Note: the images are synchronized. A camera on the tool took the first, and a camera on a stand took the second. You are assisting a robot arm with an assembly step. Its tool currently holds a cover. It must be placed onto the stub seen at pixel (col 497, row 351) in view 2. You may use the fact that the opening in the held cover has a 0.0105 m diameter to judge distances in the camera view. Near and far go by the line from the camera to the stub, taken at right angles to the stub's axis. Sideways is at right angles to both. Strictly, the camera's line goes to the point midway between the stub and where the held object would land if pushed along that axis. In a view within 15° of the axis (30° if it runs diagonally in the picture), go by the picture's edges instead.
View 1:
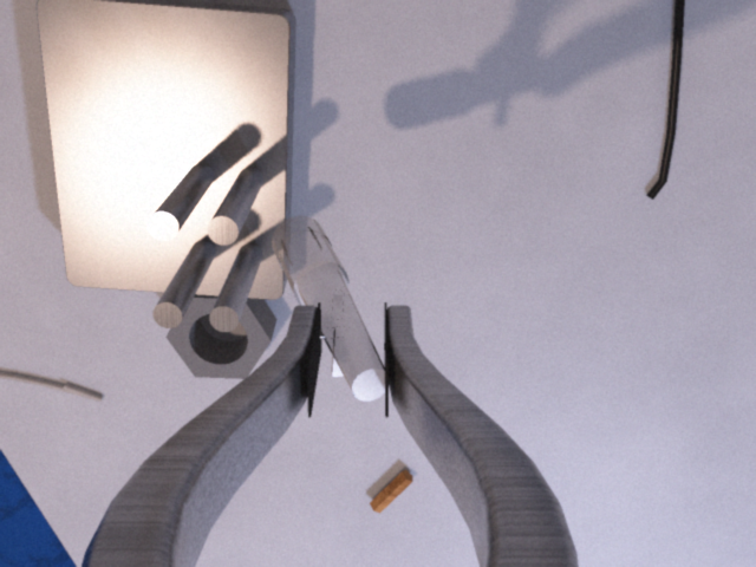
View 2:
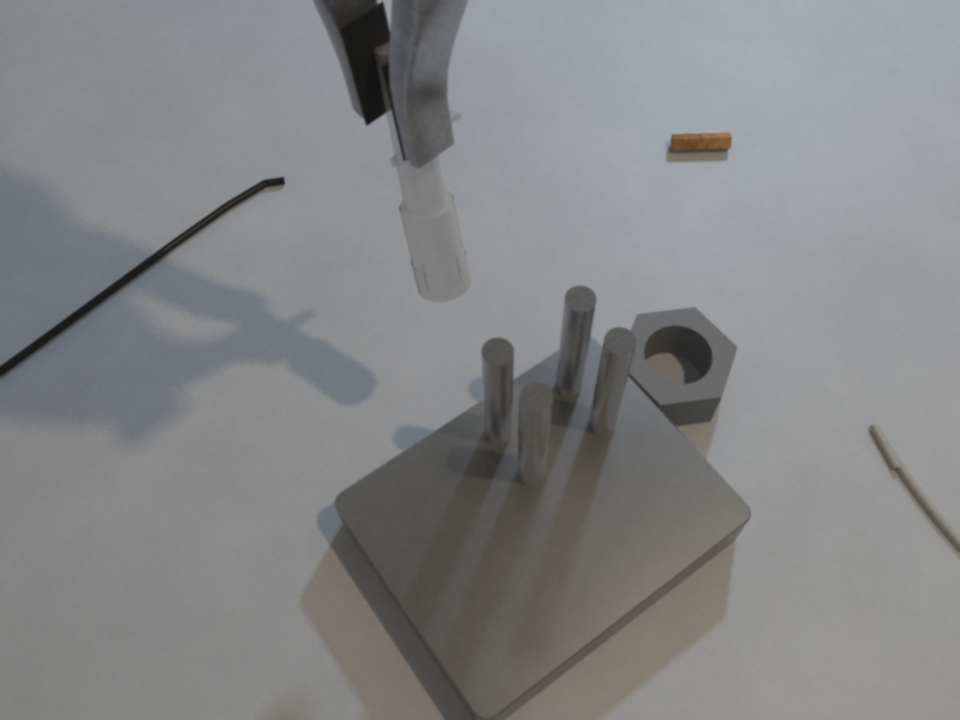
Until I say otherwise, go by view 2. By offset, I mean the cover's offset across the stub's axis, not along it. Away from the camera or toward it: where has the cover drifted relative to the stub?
Away from it
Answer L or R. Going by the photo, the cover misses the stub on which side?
L
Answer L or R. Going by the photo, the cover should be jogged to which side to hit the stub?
R
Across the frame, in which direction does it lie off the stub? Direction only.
left
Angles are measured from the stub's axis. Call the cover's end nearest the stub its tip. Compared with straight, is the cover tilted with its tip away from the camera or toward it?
It's tilted with its tip toward the camera.
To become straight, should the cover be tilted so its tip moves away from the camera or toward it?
It should be tilted so its tip moves away from the camera.
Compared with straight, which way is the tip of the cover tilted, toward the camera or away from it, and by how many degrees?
Toward the camera, 17.7°
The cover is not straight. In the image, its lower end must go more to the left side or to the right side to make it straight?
left
